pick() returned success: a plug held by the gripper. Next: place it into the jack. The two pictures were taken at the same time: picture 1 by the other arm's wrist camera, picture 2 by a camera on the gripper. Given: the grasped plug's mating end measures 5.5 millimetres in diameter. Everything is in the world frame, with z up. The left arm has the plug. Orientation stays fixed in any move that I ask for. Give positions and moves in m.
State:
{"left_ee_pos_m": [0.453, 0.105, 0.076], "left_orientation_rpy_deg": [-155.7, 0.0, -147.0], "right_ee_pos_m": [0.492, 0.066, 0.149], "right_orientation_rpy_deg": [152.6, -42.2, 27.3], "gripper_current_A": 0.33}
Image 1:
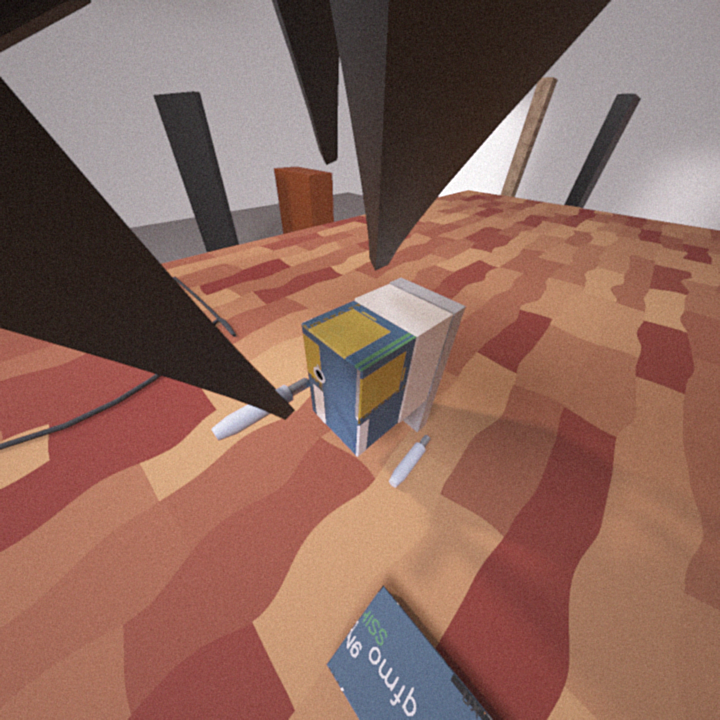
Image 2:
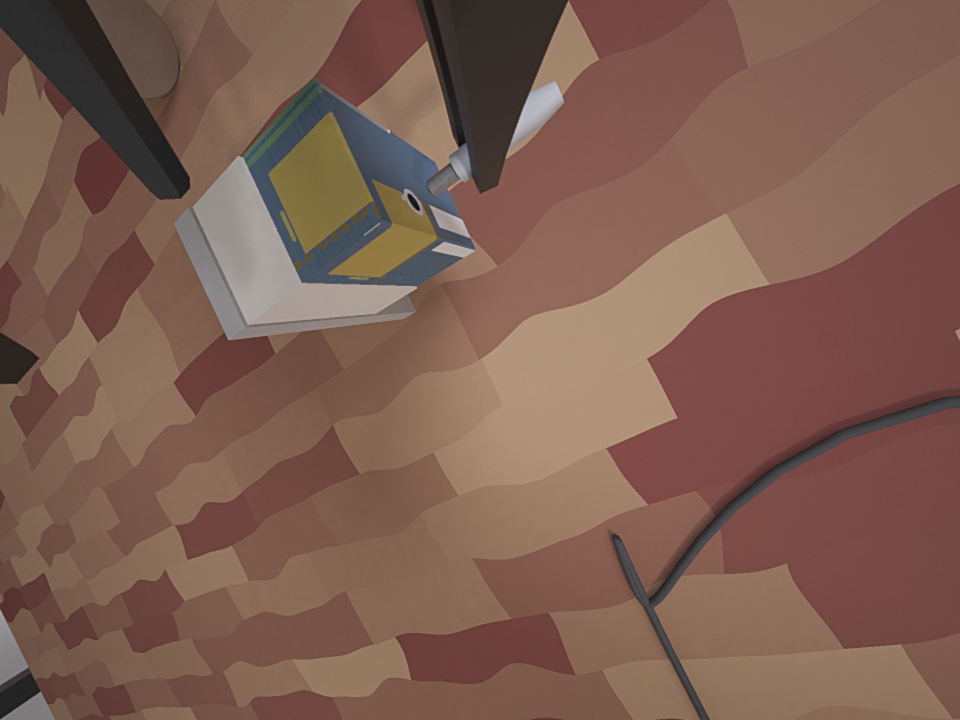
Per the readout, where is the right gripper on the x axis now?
0.492
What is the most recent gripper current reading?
0.33 A
